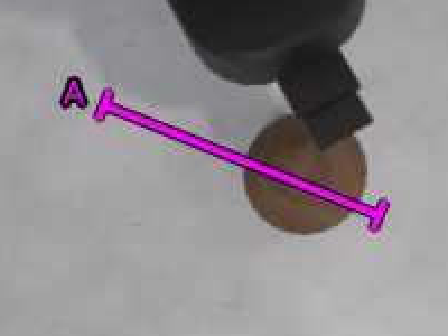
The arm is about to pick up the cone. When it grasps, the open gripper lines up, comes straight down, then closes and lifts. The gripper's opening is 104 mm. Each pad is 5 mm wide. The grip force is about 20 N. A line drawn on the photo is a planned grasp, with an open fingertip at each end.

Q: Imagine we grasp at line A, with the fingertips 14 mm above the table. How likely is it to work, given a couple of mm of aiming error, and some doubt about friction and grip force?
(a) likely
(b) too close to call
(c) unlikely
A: c
